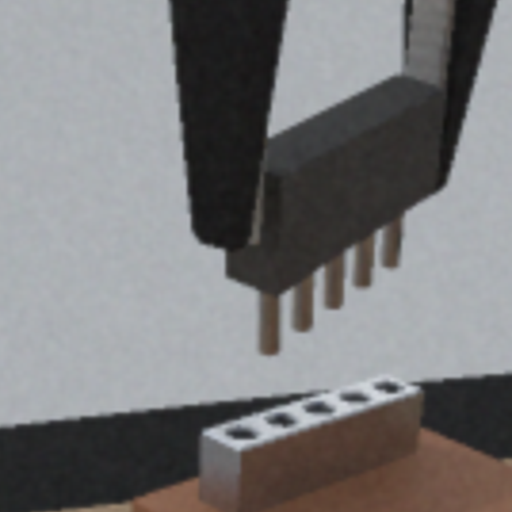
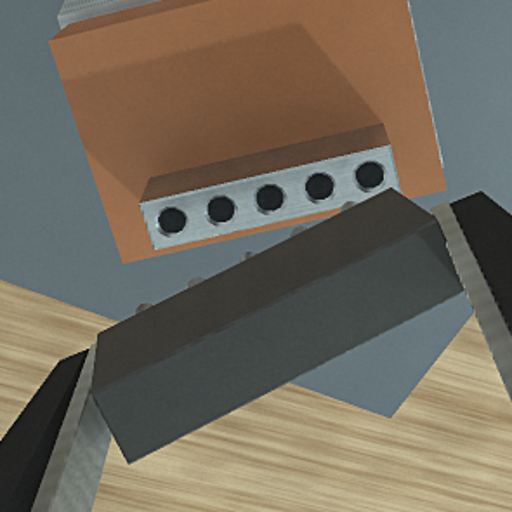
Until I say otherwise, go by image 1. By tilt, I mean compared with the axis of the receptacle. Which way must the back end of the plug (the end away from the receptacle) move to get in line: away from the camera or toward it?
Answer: Away from the camera
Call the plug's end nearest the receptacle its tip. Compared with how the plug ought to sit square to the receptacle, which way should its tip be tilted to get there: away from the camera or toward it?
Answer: Toward it
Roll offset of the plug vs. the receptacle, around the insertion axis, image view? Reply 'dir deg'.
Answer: ccw 9.9
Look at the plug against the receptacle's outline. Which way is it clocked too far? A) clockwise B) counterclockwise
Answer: B
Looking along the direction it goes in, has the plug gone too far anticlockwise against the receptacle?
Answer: Yes
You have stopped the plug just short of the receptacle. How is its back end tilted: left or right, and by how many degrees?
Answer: Left, 1.8°
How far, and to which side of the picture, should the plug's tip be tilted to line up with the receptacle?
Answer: 1.8° to the left
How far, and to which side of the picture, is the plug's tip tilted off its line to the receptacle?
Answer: 1.8° to the right
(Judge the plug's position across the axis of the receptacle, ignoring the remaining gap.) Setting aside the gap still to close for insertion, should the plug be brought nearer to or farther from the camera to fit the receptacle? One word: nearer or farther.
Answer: nearer
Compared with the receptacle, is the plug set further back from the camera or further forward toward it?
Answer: Further back
